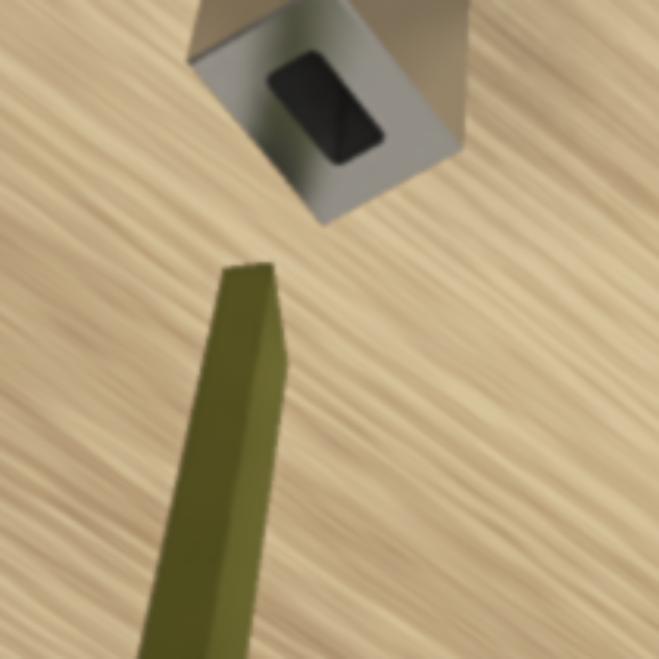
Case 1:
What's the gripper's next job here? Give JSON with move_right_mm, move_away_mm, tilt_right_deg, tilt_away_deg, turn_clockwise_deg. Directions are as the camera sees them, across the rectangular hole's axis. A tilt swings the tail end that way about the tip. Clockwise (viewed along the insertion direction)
{"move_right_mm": 3.3, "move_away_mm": -14.6, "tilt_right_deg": 0, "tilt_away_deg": 13, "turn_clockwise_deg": -27}
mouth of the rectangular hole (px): [325, 108]
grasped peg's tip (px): [255, 316]
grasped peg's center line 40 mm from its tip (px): [209, 574]
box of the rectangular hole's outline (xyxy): [260, 46, 389, 169]
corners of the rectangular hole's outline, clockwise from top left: [260, 77], [315, 46], [389, 139], [335, 169]
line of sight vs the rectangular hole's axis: 33 degrees
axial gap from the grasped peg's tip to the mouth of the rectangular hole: 10.4 mm
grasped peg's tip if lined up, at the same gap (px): [316, 178]
